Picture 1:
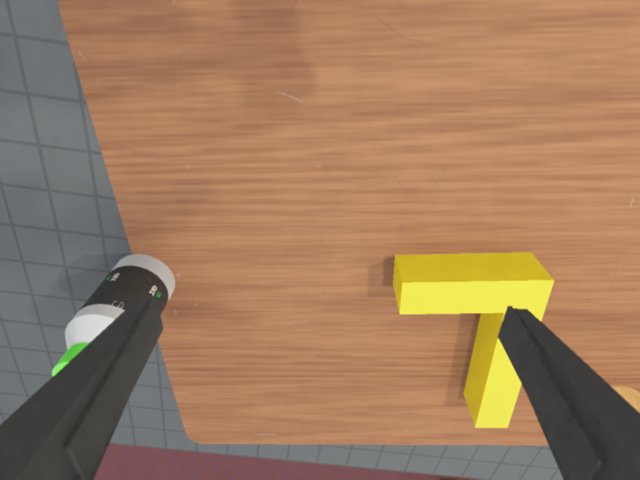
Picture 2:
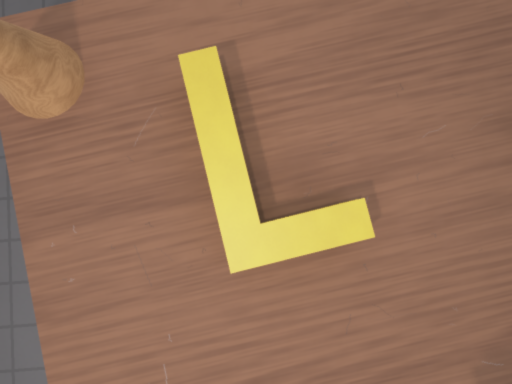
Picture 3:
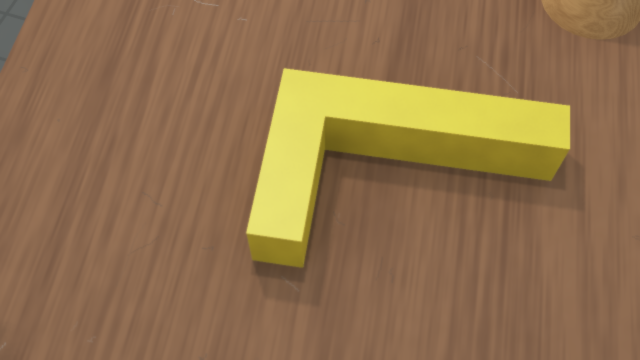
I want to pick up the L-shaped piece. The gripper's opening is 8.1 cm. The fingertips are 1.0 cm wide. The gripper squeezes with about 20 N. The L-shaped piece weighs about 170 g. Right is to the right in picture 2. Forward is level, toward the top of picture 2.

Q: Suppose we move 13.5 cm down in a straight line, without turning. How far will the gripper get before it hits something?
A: All the way
